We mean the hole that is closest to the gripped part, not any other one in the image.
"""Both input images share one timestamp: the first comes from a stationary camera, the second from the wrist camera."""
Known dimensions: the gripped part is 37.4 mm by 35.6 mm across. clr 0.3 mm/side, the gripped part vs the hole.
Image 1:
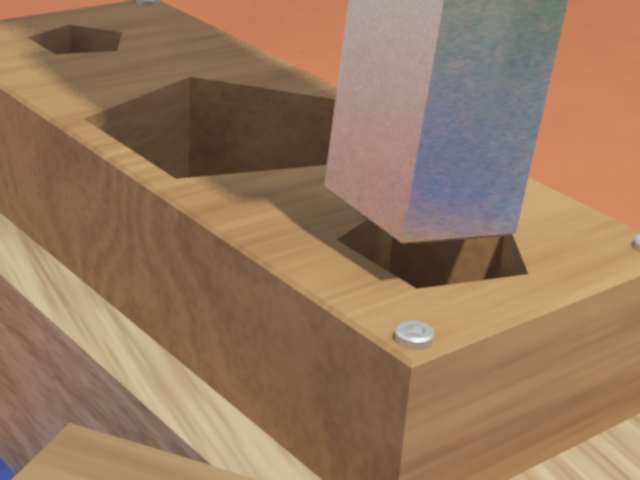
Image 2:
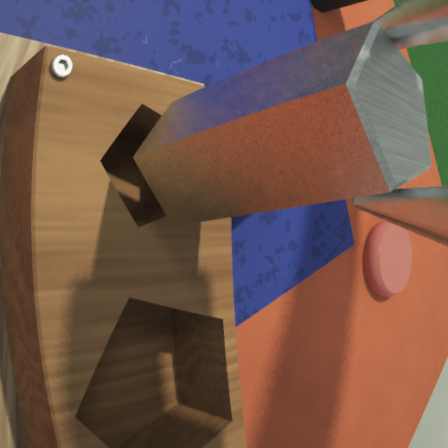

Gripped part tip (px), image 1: (424, 200)
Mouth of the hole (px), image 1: (436, 243)
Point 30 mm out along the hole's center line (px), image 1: (453, 101)
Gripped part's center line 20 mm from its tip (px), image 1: (441, 106)
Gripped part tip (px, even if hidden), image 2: (184, 165)
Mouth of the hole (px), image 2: (155, 166)
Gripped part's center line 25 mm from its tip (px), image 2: (240, 148)
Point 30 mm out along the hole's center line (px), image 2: (215, 156)
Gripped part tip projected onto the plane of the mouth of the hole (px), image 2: (166, 168)
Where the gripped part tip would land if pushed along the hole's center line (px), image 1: (419, 247)
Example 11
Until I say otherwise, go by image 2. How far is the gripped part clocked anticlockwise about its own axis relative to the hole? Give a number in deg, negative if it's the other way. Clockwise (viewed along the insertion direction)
-1
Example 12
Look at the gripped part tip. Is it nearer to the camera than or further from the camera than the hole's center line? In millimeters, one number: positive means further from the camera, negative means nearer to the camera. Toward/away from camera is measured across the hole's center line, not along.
4
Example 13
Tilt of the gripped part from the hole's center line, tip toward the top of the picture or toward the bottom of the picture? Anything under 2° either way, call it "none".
Down
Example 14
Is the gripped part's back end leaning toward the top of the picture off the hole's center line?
Yes
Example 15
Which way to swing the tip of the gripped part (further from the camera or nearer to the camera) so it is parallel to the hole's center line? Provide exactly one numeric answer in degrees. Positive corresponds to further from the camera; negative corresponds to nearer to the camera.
1
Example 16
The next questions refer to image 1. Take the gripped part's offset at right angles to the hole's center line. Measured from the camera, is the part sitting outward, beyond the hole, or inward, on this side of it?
Inward
